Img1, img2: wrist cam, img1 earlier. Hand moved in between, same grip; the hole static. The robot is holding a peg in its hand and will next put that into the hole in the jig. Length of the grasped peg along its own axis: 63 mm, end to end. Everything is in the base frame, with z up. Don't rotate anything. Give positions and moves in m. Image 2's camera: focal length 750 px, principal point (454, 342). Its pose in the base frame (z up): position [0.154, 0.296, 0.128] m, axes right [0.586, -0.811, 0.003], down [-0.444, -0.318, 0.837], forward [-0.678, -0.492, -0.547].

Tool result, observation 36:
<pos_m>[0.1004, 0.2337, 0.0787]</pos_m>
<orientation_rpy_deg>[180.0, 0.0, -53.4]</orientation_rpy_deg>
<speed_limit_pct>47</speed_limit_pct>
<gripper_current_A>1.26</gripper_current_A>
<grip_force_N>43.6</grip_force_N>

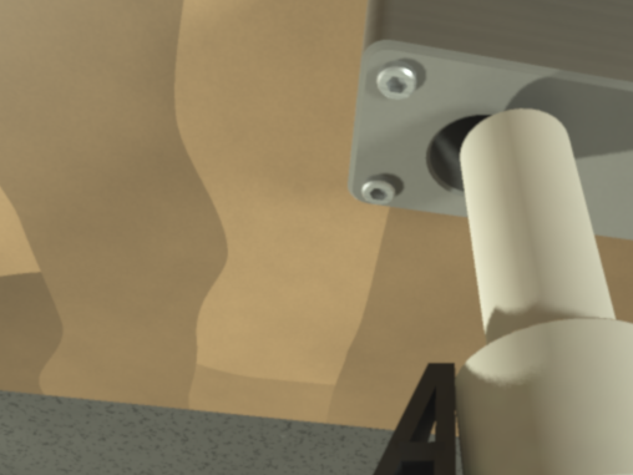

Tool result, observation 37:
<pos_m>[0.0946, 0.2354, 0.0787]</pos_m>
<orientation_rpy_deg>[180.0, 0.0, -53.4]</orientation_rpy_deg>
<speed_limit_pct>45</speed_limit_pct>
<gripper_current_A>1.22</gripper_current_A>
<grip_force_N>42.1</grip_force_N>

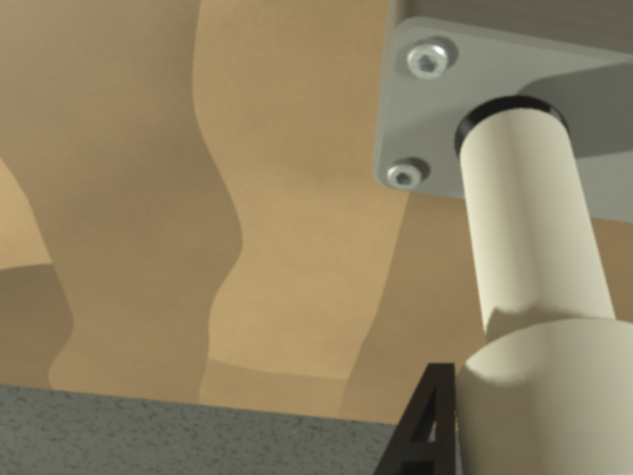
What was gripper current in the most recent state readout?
1.22 A

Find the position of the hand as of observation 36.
[0.1004, 0.2337, 0.0787]

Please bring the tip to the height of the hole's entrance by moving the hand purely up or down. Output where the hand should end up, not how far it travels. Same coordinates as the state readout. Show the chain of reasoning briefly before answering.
Now at [0.0946, 0.2354, 0.0787]
Move by [0.0000, 0.0000, -0.0036]
x: 0.0946 + 0.0000 = 0.0946
y: 0.2354 + 0.0000 = 0.2354
z: 0.0787 - 0.0036 = 0.0751
=> [0.0946, 0.2354, 0.0751]

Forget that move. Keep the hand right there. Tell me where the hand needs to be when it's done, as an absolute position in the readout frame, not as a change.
[0.0946, 0.2354, 0.0787]
